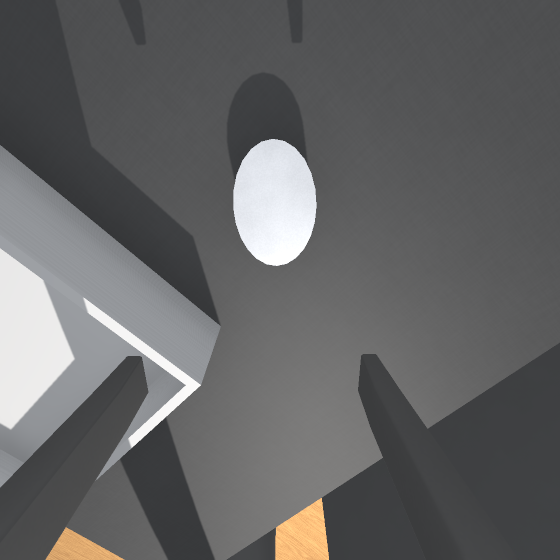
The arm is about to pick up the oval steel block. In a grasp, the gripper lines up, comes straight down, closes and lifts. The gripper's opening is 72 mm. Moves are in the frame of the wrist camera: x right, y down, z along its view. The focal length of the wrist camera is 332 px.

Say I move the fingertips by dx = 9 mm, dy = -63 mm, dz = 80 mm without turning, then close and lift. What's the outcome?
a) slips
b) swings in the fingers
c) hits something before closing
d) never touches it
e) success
e

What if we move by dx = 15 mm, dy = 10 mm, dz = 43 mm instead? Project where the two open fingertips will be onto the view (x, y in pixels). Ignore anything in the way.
[213, 370] and [368, 368]

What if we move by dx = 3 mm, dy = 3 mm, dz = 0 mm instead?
[153, 383] and [367, 381]
